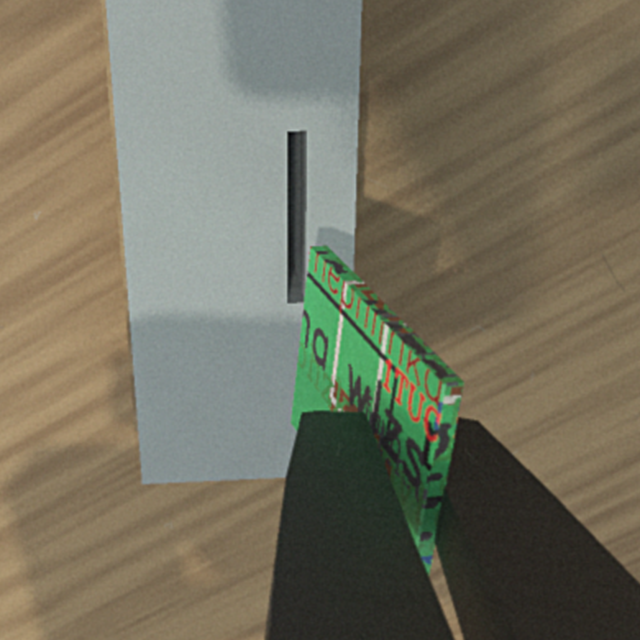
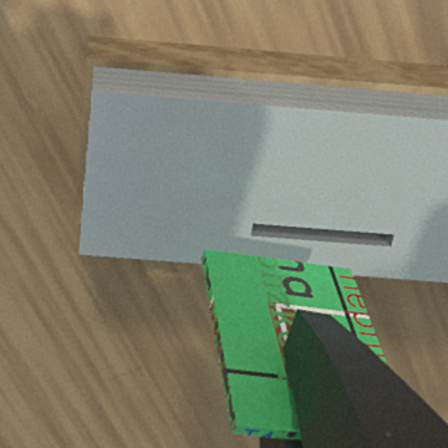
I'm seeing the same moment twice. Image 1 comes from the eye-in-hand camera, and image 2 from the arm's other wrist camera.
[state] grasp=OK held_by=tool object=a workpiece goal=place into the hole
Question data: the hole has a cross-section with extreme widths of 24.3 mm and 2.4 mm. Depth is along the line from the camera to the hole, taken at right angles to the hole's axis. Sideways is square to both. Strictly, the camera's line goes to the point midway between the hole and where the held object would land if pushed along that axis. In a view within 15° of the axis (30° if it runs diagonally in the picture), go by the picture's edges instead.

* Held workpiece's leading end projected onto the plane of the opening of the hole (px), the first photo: x=295, y=290
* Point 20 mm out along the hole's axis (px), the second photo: x=355, y=298
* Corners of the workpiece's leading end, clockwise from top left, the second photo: x=204, y=248, x=350, y=267, x=344, y=277, x=200, y=257
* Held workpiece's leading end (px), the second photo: x=276, y=262
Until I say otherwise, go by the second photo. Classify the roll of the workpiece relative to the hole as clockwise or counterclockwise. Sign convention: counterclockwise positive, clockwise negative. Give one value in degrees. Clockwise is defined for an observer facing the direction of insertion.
-6.5
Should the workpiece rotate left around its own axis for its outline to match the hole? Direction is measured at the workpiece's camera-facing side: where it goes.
Yes
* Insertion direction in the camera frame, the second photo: [0.01, -0.43, 0.90]
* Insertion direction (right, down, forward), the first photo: [0.01, -0.43, 0.90]
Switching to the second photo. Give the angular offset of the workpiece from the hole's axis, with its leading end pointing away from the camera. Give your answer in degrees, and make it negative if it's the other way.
-12.9
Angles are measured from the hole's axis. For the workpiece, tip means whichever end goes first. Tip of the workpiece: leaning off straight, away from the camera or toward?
Toward
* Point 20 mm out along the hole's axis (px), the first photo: x=321, y=299
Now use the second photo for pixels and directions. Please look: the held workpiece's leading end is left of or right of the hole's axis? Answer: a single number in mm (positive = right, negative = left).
-8.6
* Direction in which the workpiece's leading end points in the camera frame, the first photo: [-0.22, -0.36, 0.91]
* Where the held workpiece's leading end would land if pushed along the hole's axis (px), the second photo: x=263, y=229
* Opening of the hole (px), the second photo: x=322, y=235
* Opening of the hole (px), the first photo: x=296, y=220
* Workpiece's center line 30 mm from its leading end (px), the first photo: x=425, y=483
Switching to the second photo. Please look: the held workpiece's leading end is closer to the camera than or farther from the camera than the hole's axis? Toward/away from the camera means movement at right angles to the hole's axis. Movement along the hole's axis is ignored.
Closer
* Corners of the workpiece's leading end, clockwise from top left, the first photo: x=309, y=245, x=326, y=244, x=305, y=420, x=290, y=421
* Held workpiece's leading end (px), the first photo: x=307, y=336
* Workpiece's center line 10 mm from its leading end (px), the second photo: x=289, y=309
